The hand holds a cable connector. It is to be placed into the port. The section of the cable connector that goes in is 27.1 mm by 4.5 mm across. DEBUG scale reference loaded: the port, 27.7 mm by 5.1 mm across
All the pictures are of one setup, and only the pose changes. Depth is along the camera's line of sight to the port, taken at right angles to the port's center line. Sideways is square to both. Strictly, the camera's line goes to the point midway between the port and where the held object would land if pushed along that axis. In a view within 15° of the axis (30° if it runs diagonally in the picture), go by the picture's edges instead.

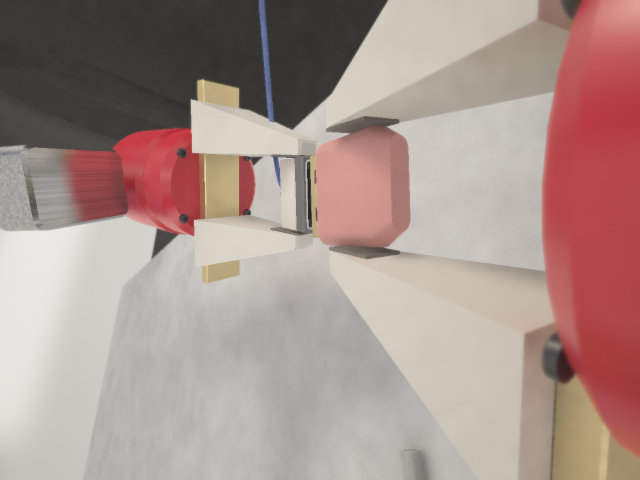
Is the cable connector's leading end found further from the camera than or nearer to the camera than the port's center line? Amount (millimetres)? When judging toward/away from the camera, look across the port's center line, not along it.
14.9 mm nearer
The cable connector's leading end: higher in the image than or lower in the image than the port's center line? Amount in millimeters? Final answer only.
0.7 mm lower
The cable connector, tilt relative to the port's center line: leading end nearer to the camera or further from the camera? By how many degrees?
5.2 degrees nearer
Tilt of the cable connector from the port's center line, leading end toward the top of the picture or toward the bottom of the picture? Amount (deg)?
6.4 degrees down
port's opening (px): (312, 194)
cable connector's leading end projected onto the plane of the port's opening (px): (280, 195)
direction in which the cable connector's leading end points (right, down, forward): [-0.58, 0.01, 0.82]
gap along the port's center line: 29.1 mm

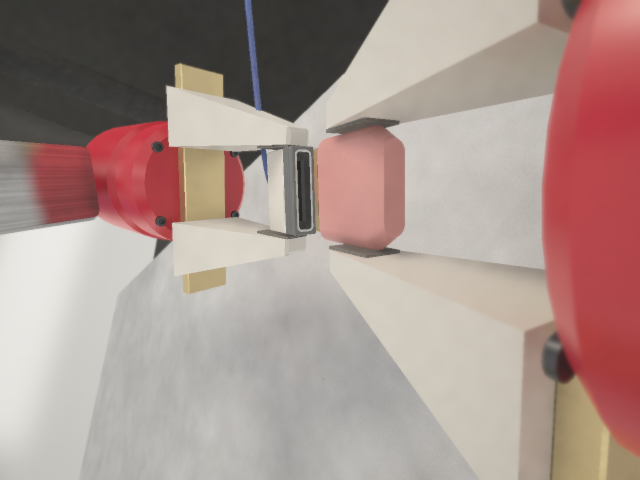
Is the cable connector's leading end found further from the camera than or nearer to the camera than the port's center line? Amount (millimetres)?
0.0 mm
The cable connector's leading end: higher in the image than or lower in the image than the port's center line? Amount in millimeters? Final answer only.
0.0 mm
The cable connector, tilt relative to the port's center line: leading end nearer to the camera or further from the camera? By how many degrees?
0.0 degrees
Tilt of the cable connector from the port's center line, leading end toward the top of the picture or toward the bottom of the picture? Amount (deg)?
0.0 degrees
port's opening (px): (304, 191)
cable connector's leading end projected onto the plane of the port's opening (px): (304, 191)
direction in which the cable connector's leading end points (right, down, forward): [-0.50, -0.09, 0.86]
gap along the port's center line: 11.4 mm

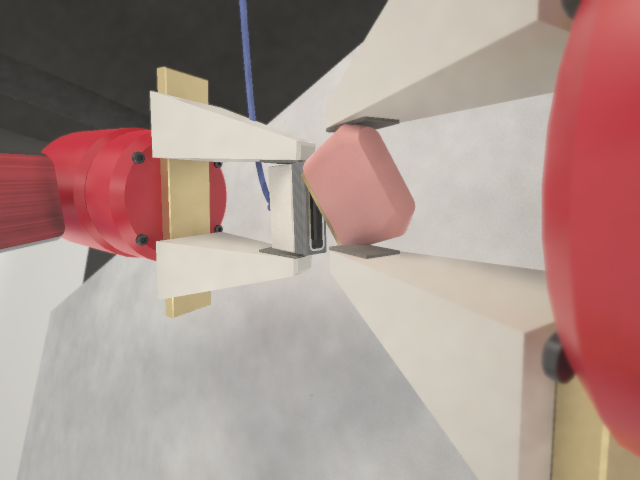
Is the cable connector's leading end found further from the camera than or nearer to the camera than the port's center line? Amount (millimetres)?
0.0 mm
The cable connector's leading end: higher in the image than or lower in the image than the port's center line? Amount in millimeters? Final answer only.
0.2 mm higher
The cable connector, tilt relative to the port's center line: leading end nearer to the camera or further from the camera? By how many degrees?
14.4 degrees further
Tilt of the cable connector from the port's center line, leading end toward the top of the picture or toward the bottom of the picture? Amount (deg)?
14.7 degrees down
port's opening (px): (316, 208)
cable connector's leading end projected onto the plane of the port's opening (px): (316, 208)
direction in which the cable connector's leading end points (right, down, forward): [-0.40, 0.18, 0.90]
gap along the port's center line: 4.7 mm

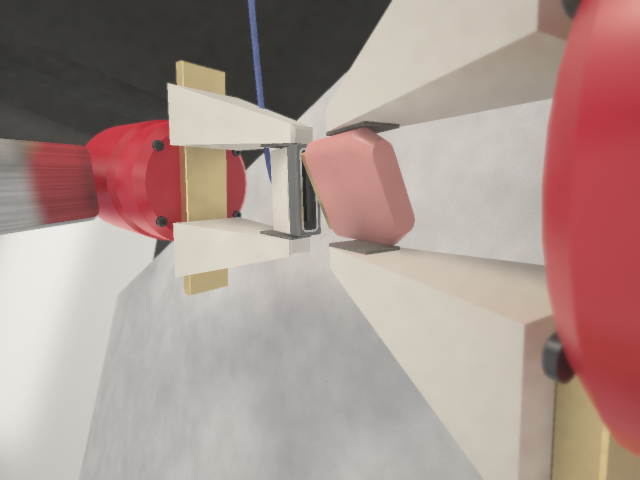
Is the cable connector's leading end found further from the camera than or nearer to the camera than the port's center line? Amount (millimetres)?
0.0 mm
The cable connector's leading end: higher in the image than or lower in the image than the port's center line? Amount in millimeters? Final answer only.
0.2 mm lower
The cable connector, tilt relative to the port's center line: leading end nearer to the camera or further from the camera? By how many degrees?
0.0 degrees
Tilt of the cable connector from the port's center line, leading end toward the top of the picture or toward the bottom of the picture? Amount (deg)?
0.0 degrees
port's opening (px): (309, 190)
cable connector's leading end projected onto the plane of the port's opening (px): (309, 191)
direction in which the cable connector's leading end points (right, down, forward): [-0.50, -0.09, 0.86]
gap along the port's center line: 7.7 mm

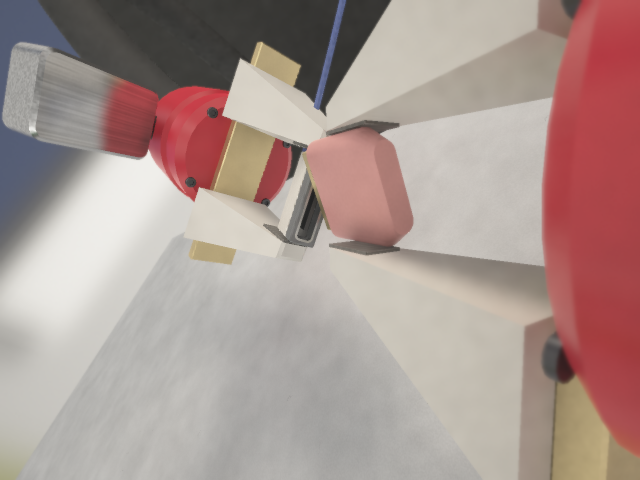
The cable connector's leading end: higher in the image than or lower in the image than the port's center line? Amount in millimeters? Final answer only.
3.6 mm higher
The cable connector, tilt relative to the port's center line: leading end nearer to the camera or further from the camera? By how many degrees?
10.5 degrees nearer
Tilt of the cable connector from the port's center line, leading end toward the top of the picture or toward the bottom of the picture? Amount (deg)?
10.5 degrees down
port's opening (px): (316, 200)
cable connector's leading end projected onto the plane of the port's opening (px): (319, 190)
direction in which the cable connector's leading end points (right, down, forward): [-0.50, -0.09, 0.86]
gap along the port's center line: 0.9 mm

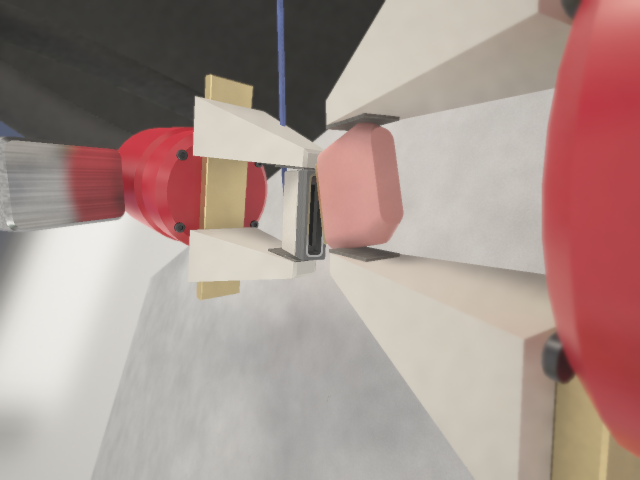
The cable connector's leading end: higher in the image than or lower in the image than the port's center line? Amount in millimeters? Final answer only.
4.6 mm higher
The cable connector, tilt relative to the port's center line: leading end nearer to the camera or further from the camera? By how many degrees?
2.6 degrees further
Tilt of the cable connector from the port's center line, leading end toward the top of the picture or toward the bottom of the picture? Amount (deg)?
13.9 degrees down
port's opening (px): (316, 216)
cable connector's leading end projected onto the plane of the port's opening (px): (317, 202)
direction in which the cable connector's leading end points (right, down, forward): [-0.40, 0.11, 0.91]
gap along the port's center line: 6.1 mm

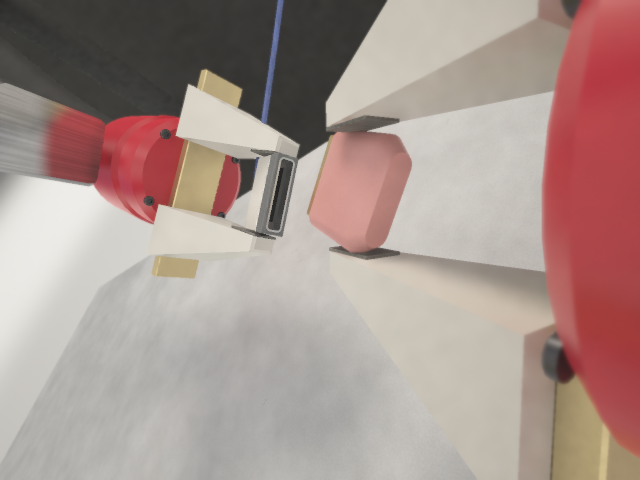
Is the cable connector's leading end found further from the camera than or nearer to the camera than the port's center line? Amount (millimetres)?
5.5 mm further
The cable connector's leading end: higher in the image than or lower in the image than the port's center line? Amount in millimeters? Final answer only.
5.3 mm higher
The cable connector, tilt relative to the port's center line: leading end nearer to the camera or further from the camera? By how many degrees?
3.4 degrees further
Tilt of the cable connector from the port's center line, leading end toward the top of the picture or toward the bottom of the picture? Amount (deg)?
12.5 degrees up
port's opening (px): (280, 195)
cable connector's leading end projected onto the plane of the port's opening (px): (292, 180)
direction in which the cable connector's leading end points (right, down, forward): [-0.43, -0.30, 0.85]
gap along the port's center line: 25.3 mm

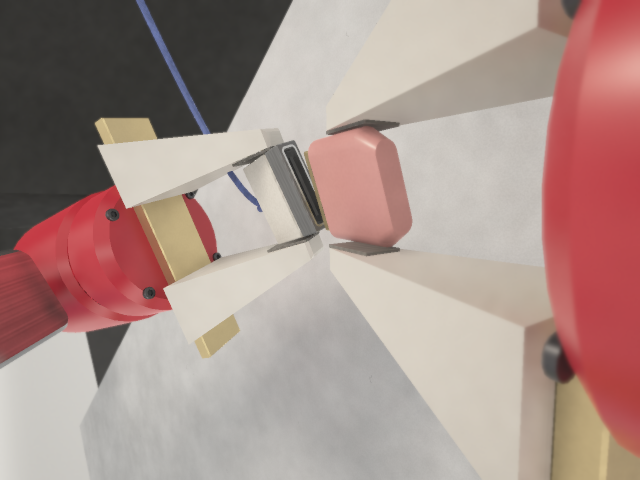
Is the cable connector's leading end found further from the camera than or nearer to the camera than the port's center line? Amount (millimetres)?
0.7 mm further
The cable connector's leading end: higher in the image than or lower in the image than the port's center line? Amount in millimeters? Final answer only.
3.6 mm lower
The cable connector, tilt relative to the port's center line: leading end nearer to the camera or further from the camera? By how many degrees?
16.8 degrees further
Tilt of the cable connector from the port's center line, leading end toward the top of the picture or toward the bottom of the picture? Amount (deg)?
11.0 degrees up
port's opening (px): (305, 185)
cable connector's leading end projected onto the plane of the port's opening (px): (311, 194)
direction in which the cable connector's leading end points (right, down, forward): [-0.50, -0.09, 0.86]
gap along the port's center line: 4.5 mm
